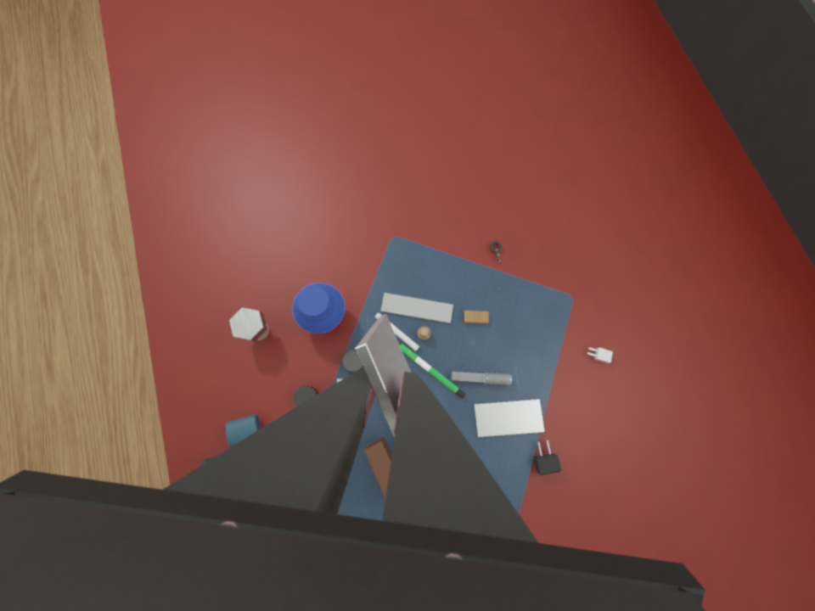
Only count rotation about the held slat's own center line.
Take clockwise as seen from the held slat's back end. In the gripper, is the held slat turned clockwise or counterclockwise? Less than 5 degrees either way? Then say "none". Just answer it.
Counterclockwise

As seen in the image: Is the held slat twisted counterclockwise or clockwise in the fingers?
Counterclockwise

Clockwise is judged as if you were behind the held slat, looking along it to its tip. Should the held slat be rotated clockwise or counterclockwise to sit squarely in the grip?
Clockwise
